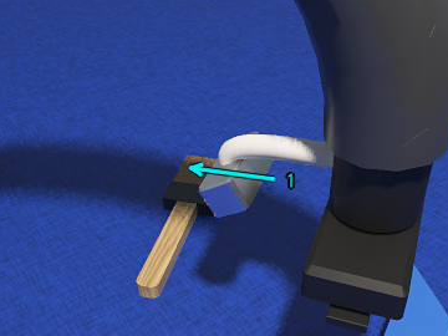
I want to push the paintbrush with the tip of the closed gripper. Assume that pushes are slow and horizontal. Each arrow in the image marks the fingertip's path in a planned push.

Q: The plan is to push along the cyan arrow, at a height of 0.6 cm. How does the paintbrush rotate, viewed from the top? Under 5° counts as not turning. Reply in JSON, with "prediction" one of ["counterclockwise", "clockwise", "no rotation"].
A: {"prediction": "counterclockwise"}
